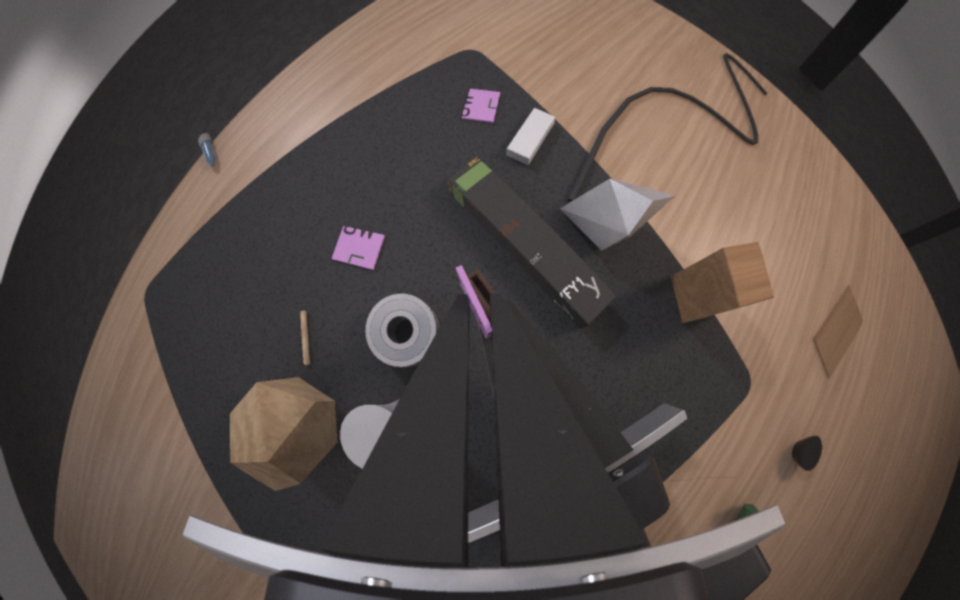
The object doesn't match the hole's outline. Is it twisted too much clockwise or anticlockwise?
clockwise
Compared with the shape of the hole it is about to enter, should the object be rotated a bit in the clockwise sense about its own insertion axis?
No
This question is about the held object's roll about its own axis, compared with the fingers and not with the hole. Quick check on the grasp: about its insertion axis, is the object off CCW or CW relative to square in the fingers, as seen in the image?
CCW
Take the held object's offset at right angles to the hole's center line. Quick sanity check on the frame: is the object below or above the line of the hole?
Below
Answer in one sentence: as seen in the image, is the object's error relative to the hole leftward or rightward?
Its error is leftward.
